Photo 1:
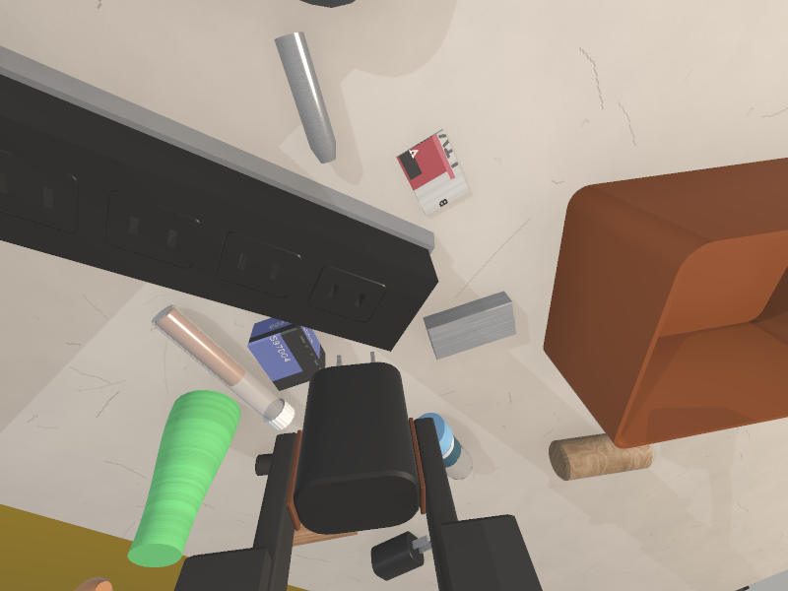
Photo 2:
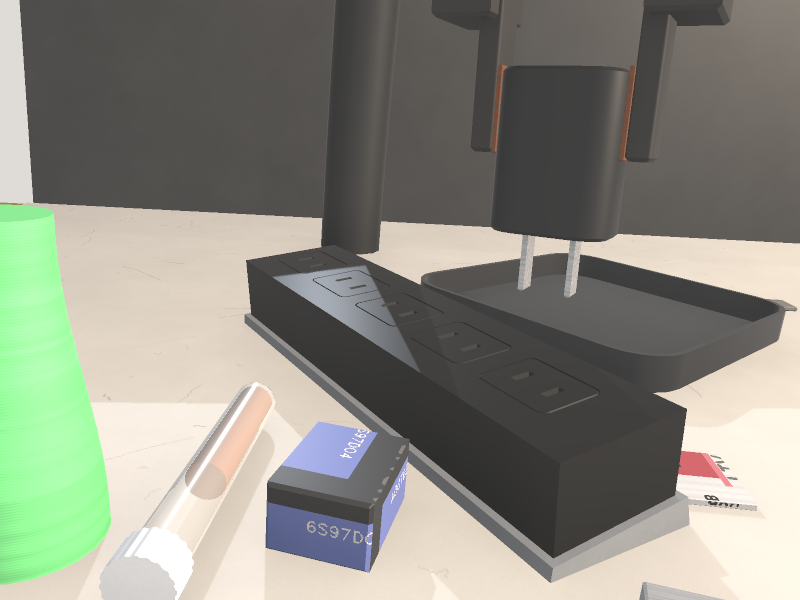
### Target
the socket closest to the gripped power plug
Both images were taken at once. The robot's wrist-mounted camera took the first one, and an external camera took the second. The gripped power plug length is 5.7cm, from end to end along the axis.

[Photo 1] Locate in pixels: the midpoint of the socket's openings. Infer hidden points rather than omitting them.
(346, 295)
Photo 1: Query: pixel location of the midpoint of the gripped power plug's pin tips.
(356, 359)
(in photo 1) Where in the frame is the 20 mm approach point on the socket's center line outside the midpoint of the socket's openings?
(346, 326)
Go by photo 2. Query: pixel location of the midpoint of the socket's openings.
(537, 383)
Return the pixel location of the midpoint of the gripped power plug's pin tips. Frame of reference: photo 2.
(546, 292)
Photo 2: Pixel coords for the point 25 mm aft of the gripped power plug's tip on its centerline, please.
(556, 199)
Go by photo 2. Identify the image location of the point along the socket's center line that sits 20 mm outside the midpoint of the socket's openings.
(540, 320)
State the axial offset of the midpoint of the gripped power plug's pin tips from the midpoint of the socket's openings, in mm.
31
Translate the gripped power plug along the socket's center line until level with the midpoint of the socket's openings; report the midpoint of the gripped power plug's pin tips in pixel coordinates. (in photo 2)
(540, 395)
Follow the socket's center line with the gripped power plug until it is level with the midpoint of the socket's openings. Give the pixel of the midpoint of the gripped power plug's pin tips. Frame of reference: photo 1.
(355, 307)
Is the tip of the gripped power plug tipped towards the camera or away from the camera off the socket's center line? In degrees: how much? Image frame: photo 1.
7° away
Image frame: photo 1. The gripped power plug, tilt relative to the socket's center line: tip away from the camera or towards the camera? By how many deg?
7° away
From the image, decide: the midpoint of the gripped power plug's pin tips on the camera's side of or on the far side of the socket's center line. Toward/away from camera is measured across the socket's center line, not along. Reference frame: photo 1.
Far side
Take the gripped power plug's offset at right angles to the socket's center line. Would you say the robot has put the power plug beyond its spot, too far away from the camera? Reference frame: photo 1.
Yes
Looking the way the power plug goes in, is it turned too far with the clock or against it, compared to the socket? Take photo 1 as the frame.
Against it
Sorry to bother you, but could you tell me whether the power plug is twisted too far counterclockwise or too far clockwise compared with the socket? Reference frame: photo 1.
Counterclockwise
